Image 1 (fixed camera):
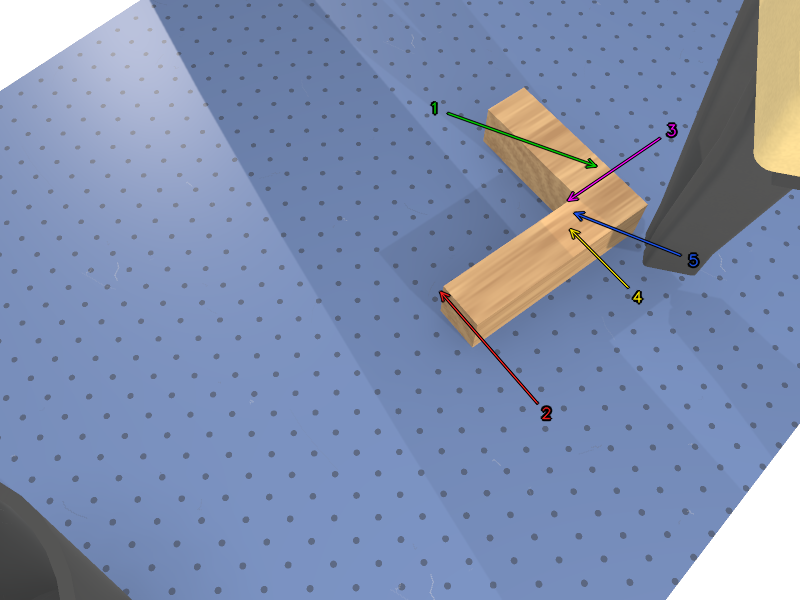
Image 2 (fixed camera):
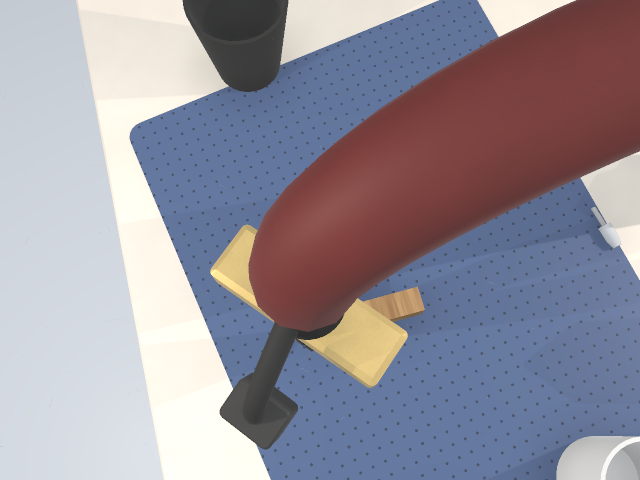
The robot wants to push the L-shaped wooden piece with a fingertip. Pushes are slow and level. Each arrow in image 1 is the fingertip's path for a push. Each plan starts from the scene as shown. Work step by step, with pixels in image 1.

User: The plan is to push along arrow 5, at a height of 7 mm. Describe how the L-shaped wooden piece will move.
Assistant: Center of mass: (544, 216)
Path: (680, 255) to (575, 213)
Looking along the push, its line passes 9 mm right of the center of mass.
Pushing on the right turns it counterclockwise.
Answer: It slides, and turns counterclockwise by about 30° (seen from above).

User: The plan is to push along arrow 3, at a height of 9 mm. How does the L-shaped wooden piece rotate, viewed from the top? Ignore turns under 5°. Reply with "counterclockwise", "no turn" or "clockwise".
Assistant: Center of mass: (544, 216)
Path: (659, 138) to (568, 200)
The line of the push goes through the center of mass.
That leaves almost no lever to turn it.
Answer: no turn
